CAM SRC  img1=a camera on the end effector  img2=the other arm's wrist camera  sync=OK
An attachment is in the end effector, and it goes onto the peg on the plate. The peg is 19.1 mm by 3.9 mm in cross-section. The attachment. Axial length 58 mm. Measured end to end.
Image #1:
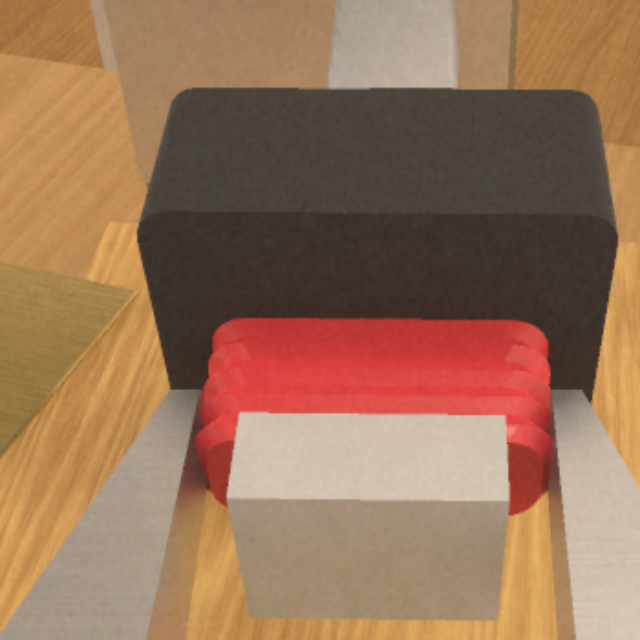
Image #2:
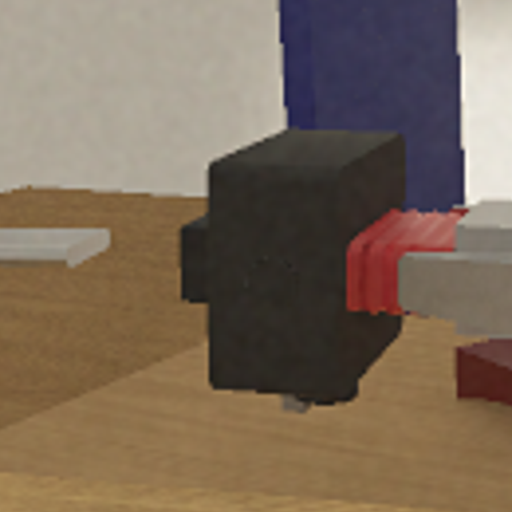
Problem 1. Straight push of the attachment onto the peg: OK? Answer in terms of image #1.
No. Swing the attachment's back end 3 degrees towards the camera, pivoting on its leading end. Then slide it straight on.
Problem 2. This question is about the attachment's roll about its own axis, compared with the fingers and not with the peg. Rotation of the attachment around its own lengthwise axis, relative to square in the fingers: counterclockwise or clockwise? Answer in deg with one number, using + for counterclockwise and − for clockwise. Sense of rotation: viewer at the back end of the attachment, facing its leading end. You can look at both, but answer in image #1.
-1
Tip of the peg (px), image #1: [392, 101]
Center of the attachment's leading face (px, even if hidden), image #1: [388, 194]
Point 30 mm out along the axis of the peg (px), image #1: [387, 223]
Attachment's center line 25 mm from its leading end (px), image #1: [382, 327]
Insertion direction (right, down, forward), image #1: [0.01, -0.74, 0.67]
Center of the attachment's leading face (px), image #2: [208, 247]
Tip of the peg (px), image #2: [89, 247]
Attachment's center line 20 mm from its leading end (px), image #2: [314, 254]
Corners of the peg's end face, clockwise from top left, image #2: [66, 248], [108, 226], [110, 246], [67, 269]
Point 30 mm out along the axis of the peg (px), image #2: [242, 248]
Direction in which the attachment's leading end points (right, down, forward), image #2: [-0.96, -0.04, 0.26]
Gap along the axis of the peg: 23.6 mm
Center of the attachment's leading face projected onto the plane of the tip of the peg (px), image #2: [88, 247]
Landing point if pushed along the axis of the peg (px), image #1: [392, 101]
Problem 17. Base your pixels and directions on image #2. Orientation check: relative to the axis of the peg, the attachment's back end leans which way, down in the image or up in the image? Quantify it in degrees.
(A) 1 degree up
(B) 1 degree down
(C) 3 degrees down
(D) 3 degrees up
C
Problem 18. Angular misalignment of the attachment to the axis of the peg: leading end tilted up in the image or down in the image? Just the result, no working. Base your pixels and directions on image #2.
Up
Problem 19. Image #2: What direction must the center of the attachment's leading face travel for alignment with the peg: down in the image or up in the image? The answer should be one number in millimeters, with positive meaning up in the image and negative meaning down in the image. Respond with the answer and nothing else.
0.0
